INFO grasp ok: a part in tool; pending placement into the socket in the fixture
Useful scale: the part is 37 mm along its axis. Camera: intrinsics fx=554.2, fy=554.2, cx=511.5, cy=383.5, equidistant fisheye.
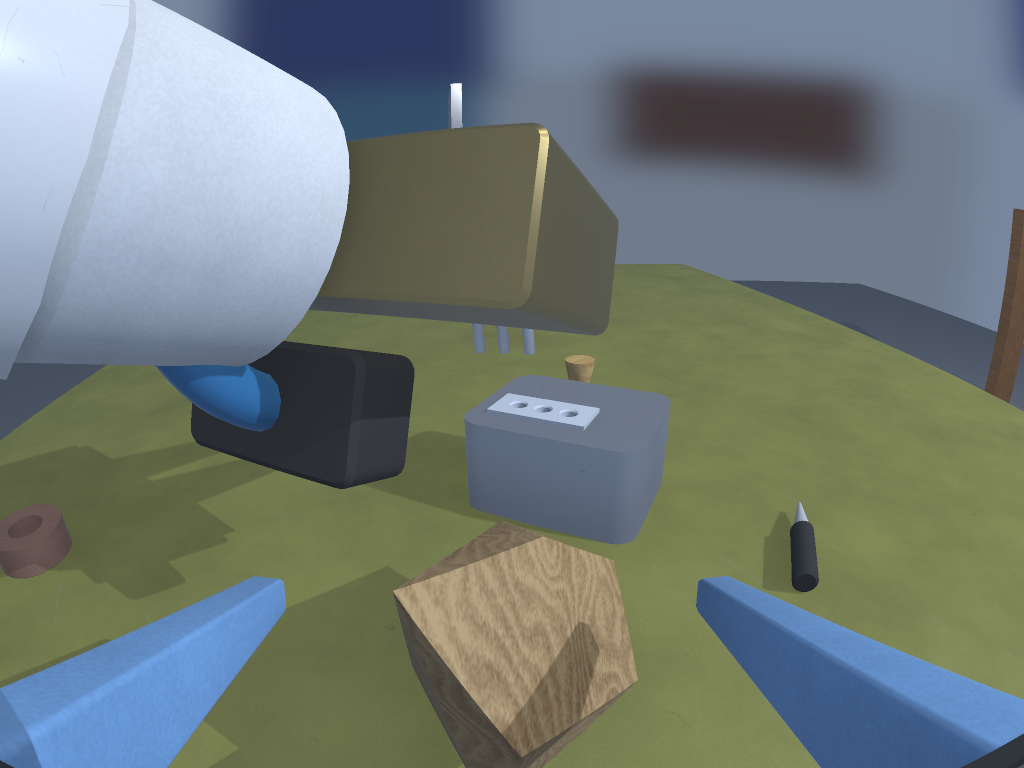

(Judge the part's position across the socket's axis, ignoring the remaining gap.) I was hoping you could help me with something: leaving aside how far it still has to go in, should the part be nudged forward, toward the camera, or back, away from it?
forward
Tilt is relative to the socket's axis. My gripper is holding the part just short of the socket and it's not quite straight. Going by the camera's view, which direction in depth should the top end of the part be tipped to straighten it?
Toward the camera
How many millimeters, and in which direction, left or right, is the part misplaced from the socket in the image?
17 mm, left
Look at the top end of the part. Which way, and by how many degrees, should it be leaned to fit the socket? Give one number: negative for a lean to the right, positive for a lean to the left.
-4°
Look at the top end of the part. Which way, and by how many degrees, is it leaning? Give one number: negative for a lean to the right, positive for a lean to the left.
+4°
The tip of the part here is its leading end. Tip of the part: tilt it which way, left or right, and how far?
4° to the left
